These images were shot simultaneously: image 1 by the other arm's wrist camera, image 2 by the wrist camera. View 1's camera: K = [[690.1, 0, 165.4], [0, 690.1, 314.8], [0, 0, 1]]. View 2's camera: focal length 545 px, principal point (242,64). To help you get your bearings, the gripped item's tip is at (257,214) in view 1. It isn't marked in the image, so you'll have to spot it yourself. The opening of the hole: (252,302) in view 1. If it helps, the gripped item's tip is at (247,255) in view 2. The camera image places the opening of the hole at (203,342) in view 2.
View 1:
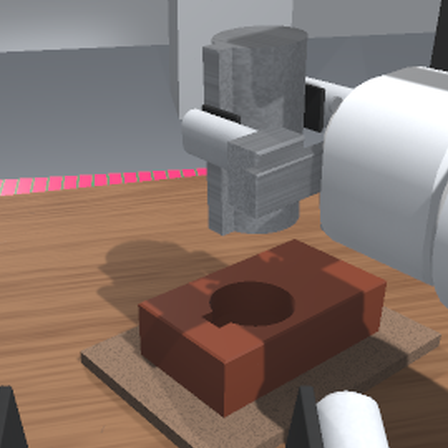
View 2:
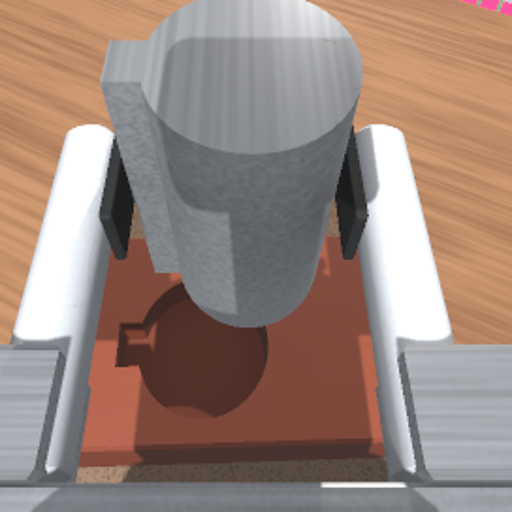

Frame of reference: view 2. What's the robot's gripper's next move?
Tilt the gripped item's rear end 3° right, pivoting on its tip. Move the gripped item 10.3 mm left and 11.4 mm toward the camera. Then slide it straight in.
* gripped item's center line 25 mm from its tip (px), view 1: (258,158)
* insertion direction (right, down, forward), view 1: [0.03, 0.84, 0.54]
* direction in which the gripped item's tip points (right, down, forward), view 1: [0.07, 0.83, 0.56]
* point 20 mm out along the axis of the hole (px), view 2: (203,318)
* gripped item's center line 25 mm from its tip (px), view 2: (248,206)
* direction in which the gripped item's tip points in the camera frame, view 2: [0.00, 0.68, 0.73]
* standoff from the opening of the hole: 33.9 mm
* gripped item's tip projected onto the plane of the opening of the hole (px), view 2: (241,303)
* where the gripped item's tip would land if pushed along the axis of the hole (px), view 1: (254,284)

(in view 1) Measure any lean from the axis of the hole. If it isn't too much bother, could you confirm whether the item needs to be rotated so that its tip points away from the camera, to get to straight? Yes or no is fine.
No

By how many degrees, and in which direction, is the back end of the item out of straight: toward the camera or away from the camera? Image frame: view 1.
2°, toward the camera
